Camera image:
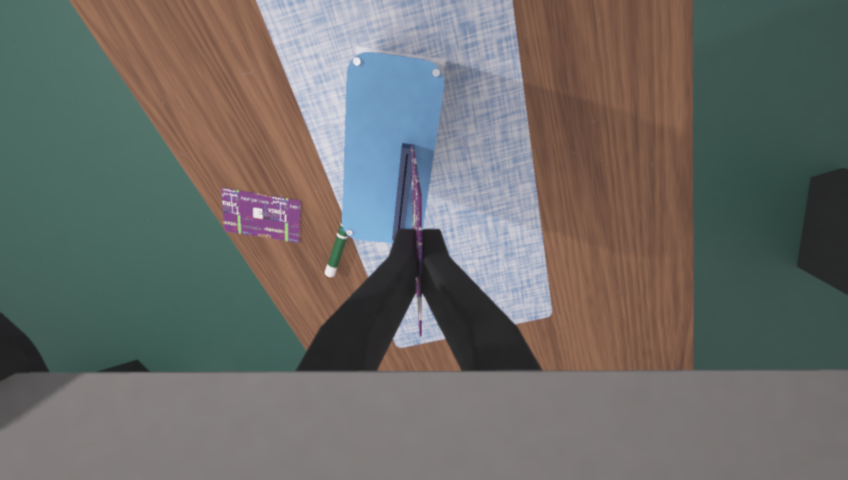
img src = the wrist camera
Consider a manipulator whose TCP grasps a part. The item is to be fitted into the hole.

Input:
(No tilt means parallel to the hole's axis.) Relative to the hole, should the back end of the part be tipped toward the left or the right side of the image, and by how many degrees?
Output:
Toward the left side, 2 degrees
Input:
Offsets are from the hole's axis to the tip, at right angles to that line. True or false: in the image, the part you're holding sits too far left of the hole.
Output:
False
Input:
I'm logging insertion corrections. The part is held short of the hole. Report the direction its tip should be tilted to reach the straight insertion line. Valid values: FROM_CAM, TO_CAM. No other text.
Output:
TO_CAM
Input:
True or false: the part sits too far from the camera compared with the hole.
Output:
False
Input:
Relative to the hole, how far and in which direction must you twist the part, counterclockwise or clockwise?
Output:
Twist it 7° clockwise.
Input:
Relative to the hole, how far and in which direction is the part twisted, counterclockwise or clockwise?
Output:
It's twisted 7° counterclockwise.
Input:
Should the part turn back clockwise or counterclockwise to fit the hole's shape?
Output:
clockwise
